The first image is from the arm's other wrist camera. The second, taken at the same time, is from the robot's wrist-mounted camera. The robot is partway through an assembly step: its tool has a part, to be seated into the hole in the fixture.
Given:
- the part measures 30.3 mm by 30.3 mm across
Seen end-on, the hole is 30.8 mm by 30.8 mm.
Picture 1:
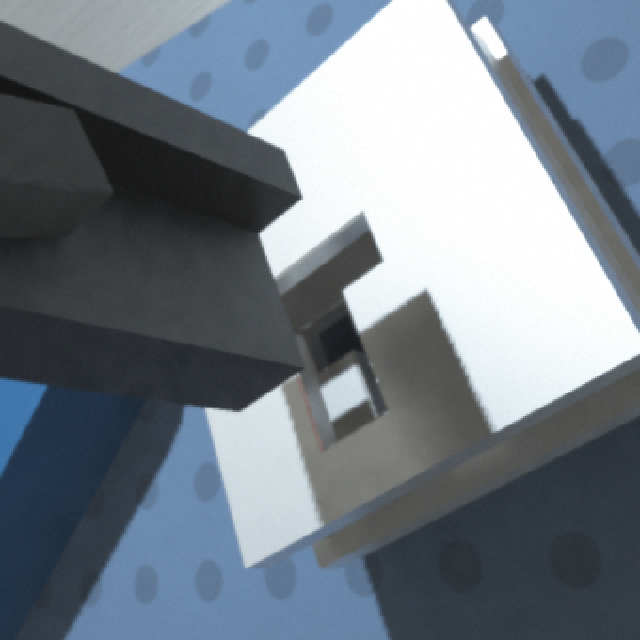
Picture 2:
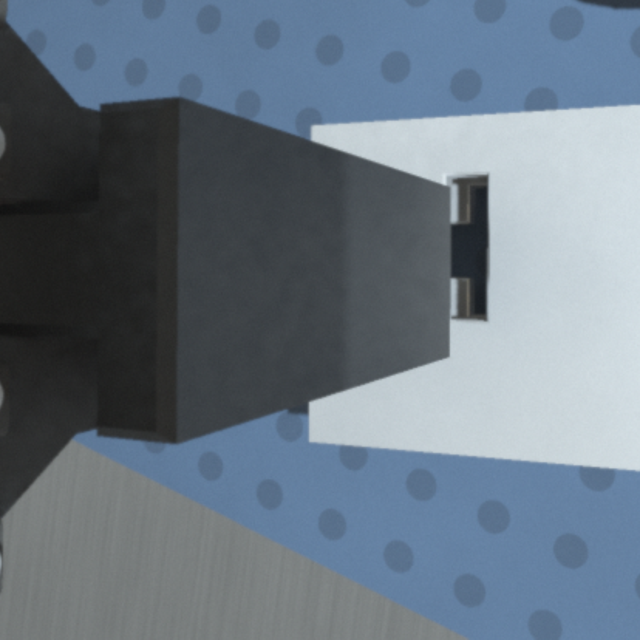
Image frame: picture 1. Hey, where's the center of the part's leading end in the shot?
(246, 296)
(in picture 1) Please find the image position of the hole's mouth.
(322, 342)
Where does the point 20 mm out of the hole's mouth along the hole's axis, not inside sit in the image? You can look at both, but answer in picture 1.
(235, 318)
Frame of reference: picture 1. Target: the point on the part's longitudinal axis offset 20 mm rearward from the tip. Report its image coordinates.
(138, 266)
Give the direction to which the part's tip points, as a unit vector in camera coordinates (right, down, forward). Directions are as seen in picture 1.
[0.69, 0.24, 0.68]
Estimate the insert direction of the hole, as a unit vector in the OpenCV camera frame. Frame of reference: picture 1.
[0.70, 0.26, 0.67]
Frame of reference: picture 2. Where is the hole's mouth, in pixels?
(418, 247)
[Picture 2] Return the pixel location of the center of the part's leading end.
(375, 271)
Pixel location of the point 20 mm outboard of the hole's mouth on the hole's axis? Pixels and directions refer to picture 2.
(381, 244)
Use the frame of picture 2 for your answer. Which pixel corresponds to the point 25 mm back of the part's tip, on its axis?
(307, 271)
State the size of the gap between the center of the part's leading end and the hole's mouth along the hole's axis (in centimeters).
2.27
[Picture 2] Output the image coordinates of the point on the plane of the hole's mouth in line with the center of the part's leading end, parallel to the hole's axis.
(418, 271)
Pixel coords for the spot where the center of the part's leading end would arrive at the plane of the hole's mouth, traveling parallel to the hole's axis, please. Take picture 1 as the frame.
(345, 326)
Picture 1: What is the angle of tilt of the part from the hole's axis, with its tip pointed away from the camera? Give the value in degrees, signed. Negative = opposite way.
1.1
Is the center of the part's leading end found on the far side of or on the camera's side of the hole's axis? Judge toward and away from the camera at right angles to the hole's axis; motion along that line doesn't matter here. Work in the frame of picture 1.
Camera's side
